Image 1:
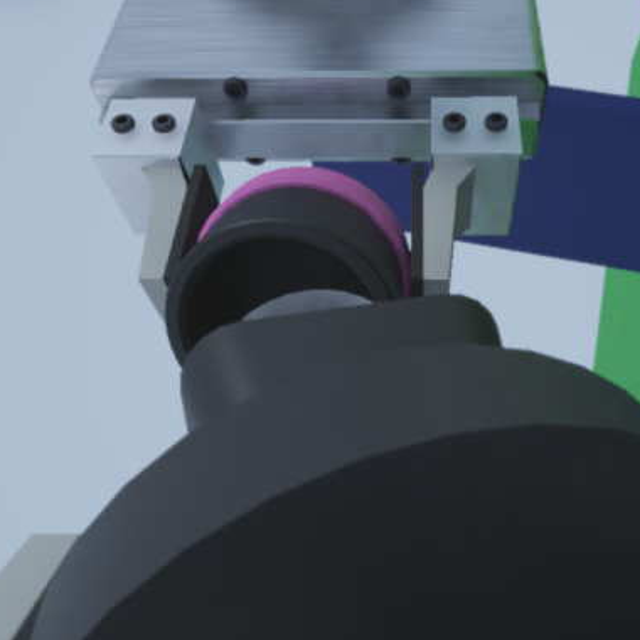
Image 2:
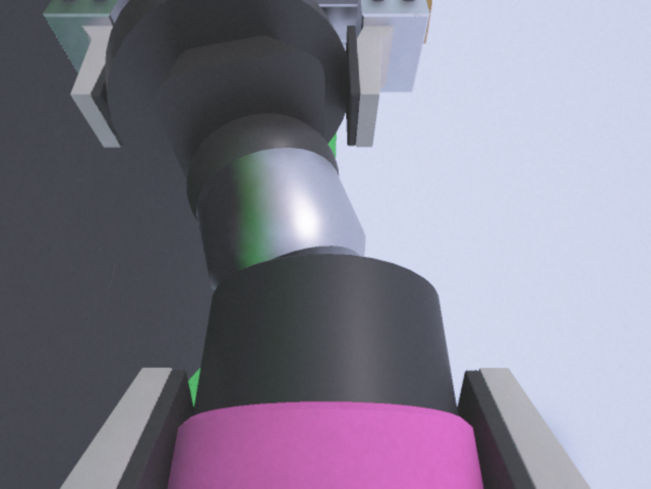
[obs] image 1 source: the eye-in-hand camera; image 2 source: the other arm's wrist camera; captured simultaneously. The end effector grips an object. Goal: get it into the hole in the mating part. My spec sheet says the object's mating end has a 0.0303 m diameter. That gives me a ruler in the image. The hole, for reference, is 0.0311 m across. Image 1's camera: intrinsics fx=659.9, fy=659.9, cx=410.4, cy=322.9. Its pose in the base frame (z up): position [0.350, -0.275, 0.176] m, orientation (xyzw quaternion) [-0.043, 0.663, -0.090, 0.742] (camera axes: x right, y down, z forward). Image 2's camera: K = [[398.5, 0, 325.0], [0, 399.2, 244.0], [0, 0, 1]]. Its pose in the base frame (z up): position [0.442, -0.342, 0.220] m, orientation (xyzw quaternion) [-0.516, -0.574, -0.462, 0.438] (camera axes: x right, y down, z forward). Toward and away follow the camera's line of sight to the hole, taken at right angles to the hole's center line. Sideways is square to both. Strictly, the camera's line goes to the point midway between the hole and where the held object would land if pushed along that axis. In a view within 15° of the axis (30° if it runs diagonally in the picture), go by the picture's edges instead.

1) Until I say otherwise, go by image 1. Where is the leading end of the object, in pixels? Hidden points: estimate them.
(309, 370)
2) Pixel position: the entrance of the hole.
(282, 332)
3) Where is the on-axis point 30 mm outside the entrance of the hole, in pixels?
(232, 449)
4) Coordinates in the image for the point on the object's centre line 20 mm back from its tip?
(335, 446)
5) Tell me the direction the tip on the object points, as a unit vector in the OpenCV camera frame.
[-0.30, -0.41, 0.86]
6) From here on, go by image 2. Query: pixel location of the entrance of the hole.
(325, 308)
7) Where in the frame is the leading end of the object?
(298, 286)
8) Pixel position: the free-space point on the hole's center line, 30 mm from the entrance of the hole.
(325, 174)
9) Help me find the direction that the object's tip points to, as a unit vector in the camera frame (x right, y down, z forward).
[0.32, 0.81, -0.50]
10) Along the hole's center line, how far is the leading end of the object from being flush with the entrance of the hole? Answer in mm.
5.9 mm
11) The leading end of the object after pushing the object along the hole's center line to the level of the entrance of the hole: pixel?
(297, 316)
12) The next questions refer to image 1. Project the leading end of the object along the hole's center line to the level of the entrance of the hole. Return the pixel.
(315, 352)
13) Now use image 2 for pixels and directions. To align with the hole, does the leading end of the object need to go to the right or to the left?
right
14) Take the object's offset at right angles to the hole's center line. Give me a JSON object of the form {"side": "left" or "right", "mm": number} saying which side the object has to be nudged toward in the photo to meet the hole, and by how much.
{"side": "right", "mm": 4.8}
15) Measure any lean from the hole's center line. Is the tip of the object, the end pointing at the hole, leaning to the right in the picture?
Yes
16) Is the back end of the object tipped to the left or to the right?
left
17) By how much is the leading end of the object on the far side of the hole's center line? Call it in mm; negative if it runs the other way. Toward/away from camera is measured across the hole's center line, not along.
3.6
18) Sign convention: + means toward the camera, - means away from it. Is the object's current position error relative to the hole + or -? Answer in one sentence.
The error is -.
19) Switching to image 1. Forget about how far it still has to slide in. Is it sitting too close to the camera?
No
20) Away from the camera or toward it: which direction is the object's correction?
Toward the camera.
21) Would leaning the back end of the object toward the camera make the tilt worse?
Yes
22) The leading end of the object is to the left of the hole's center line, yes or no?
no
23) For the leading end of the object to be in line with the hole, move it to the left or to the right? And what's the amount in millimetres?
5.9 mm left
